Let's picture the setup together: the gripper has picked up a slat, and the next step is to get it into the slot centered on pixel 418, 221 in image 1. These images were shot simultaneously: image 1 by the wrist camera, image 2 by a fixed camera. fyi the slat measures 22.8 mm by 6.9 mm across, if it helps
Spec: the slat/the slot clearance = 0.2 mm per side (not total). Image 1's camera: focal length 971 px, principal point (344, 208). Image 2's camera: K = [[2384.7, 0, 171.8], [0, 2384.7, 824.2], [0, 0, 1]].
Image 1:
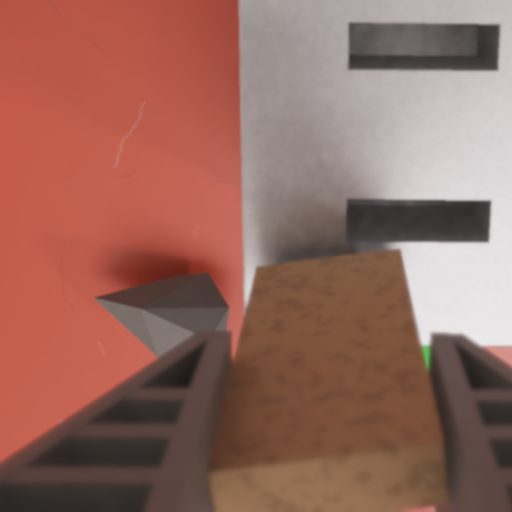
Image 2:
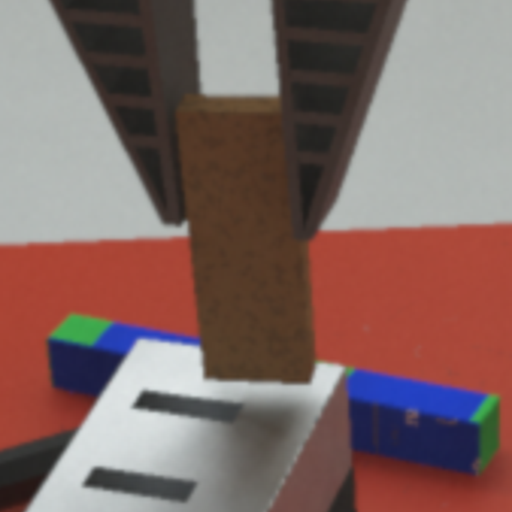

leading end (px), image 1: (331, 277)
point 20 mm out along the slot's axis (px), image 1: (429, 258)
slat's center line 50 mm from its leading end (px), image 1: (330, 431)
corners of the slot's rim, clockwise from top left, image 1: (346, 198), (491, 199), (489, 243), (346, 242)
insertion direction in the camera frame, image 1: [0.00, -0.25, 0.97]
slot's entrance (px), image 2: (187, 406)
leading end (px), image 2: (260, 374)
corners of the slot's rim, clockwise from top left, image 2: (142, 389), (244, 403), (232, 423), (130, 408)
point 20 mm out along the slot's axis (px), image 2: (178, 325)
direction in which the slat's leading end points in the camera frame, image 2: [0.10, 0.71, 0.69]
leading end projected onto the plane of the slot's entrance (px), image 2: (261, 393)
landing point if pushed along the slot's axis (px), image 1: (331, 268)
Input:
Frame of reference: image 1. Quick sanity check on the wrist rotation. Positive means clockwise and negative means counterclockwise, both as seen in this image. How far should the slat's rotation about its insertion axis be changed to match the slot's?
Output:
8°
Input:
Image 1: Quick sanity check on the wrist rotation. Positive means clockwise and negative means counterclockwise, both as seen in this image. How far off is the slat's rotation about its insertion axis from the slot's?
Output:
-8°
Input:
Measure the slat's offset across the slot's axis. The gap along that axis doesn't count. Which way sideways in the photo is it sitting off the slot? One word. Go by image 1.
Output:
left
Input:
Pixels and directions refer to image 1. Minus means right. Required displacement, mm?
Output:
-14.8 mm
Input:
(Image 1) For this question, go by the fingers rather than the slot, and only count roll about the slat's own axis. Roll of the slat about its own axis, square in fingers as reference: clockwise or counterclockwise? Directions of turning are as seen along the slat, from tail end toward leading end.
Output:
counterclockwise
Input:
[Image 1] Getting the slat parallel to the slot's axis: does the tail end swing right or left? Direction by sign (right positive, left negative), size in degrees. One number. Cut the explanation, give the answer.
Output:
0
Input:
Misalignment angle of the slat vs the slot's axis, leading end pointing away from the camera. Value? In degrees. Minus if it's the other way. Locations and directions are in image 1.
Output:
-1
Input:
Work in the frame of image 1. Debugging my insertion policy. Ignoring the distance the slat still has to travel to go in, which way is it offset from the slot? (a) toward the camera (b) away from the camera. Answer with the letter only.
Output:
b
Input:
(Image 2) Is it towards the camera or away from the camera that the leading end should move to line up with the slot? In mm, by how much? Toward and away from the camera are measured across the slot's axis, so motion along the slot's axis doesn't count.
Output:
towards, 1.9 mm
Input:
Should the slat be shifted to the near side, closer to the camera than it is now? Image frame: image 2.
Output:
Yes
